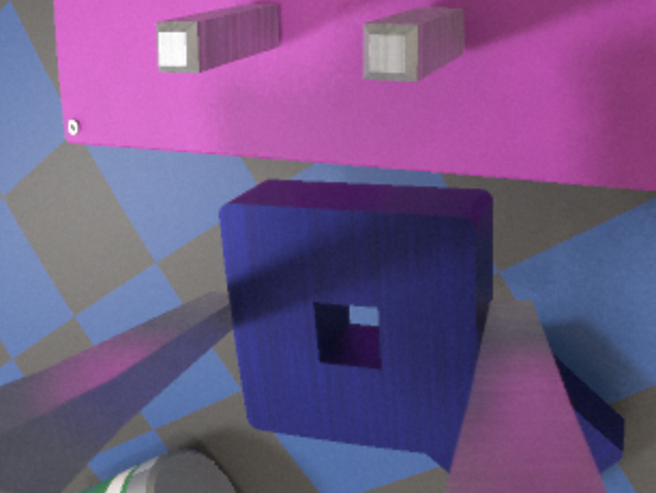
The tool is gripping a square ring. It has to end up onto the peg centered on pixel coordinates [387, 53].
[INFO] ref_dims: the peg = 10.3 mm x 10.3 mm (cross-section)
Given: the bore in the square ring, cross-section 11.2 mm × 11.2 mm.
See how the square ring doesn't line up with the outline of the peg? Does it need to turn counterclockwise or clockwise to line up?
clockwise
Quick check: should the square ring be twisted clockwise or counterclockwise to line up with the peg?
clockwise
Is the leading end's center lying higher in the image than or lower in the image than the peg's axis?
Lower
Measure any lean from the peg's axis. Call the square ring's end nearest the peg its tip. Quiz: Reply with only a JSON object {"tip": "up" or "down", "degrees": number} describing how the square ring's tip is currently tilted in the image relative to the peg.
{"tip": "down", "degrees": 2.5}
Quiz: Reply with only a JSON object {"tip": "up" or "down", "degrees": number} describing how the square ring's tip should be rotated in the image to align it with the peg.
{"tip": "up", "degrees": 2.5}
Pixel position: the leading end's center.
[376, 298]
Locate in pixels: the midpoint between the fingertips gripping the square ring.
[366, 307]
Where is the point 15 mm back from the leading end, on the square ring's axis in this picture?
[349, 334]
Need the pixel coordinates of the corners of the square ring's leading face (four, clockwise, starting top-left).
[260, 178], [493, 189], [494, 411], [282, 387]
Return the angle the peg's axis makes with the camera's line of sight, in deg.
20.6°
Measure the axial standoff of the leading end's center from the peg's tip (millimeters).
10.7 mm
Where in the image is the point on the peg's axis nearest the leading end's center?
[366, 63]
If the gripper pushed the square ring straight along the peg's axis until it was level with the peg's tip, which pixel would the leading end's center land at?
[394, 274]
